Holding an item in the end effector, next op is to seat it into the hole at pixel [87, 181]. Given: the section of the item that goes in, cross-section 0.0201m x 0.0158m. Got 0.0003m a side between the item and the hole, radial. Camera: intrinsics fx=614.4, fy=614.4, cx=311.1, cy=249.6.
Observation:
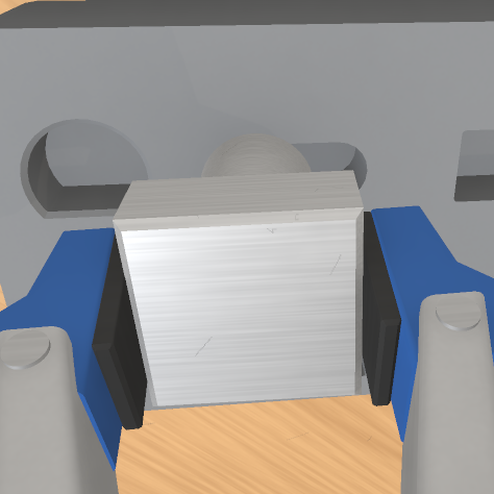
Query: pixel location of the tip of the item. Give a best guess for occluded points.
(257, 185)
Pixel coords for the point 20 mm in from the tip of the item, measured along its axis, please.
(254, 238)
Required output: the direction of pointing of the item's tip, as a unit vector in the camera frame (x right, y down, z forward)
[-0.05, -0.49, 0.87]
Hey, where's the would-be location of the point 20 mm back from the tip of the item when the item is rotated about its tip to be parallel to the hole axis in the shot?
(261, 237)
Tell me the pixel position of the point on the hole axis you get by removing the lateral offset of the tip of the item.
(85, 186)
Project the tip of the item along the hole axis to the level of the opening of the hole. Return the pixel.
(257, 180)
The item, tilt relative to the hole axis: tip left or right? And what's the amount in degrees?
3° right
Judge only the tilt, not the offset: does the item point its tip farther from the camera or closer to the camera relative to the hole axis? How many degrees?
1° closer
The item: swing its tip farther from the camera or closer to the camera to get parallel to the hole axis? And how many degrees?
1° farther
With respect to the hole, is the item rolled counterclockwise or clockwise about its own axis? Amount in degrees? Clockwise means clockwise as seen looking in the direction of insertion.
2° counterclockwise
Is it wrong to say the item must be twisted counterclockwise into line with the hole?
Yes
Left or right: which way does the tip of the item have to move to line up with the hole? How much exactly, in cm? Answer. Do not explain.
2.90 cm left
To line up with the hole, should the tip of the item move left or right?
Left
